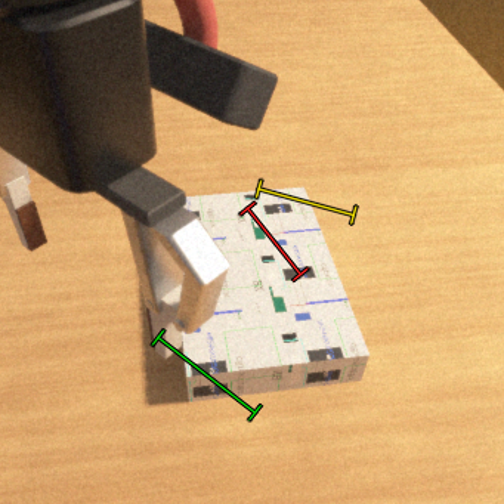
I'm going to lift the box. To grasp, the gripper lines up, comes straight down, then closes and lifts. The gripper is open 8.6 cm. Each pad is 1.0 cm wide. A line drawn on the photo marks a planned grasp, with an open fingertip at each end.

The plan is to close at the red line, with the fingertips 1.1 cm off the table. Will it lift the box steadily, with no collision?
No
